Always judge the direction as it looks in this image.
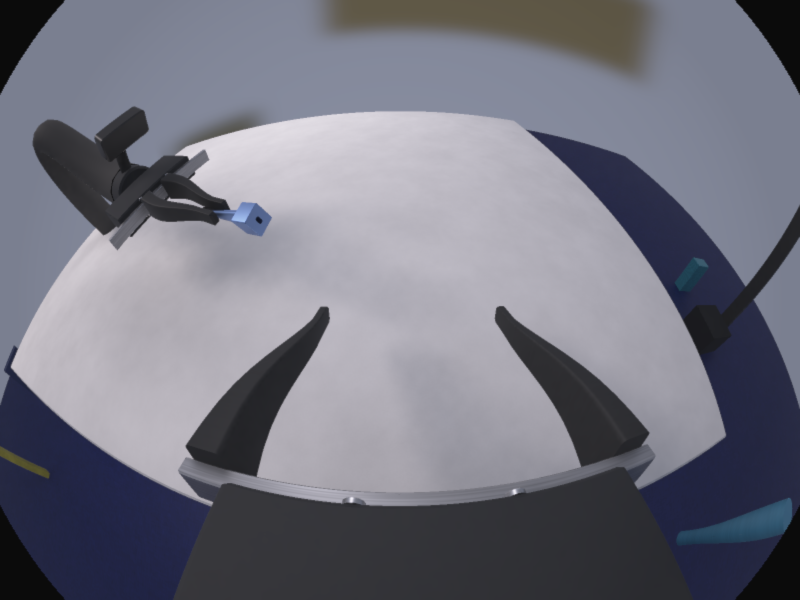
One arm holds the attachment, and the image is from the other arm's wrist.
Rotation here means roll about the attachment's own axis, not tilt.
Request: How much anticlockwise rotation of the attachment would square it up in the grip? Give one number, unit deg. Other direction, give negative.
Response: -17.9
